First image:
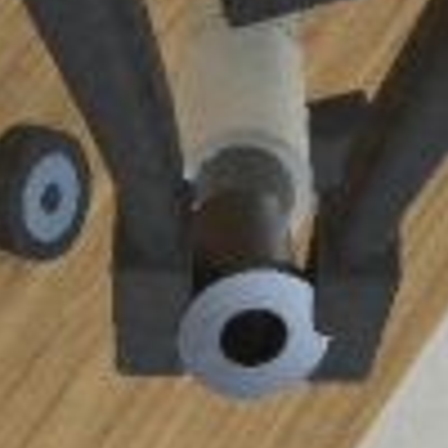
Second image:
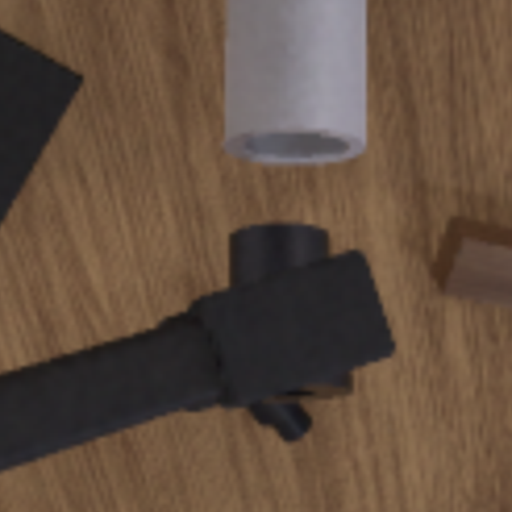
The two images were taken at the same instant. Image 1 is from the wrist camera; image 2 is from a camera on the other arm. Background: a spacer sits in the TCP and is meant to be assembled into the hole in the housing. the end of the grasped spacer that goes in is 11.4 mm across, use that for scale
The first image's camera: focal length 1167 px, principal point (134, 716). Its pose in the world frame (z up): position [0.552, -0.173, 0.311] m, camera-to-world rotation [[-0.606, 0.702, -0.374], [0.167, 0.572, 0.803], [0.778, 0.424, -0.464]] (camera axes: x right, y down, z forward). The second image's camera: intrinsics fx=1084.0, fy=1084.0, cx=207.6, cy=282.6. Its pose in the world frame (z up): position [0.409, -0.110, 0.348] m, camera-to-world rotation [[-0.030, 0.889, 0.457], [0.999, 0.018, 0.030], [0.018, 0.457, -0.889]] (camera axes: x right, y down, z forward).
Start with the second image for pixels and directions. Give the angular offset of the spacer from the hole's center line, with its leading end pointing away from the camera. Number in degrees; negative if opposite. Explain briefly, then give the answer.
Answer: If it were straight, the spacer would be seen about 79° from end-on
It's seen about 75° from end-on
Its rear end leans 79 - 75 = 4° toward the camera, so its leading end points away from the camera
=> 4
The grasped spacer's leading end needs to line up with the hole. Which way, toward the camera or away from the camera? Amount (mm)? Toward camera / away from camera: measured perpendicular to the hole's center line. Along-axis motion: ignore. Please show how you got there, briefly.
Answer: The second image: leading end at (278, 236), hole at (294, 147)
The first image: leading end at (237, 235), hole at (241, 197)
Let g be the gap along the axis, d the offset away from the second image's camera, and s the offset to the right in the second image
s ≈ -1.6 mm
In the second image it looks 10.0 mm out along the axis: 0.96 g + 0.26 d = 10.0
In the first image it looks -0.5 mm across the axis (right is positive): -0.98 d + 0.18 s = -0.5
Solving: g = 10.4 mm, d = 0.2 mm
=> Toward, 0.2 mm
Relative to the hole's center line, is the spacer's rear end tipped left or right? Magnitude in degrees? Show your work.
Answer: Leading end at (278, 236)
10 mm back along its center line: (280, 324)
If it were straight, that would be at (277, 325)
The difference has a component of 3.0 px right
At about 9.03 px/mm, that's 3.0 / 9.03 = 0.3 mm
Its rear end leans asin(0.3 / 10) = 2° that way, so its leading end points left
=> Right, 2 deg
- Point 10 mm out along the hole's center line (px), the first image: (242, 247)
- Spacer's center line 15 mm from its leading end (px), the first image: (250, 321)
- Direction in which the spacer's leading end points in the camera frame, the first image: [-0.04, -0.82, 0.57]
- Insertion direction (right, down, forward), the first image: [0.05, -0.81, 0.58]
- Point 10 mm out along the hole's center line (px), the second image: (293, 234)
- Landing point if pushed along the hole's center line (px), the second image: (279, 148)
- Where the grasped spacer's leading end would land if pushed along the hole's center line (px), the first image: (236, 184)
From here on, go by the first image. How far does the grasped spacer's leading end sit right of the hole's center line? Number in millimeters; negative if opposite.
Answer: -0.5
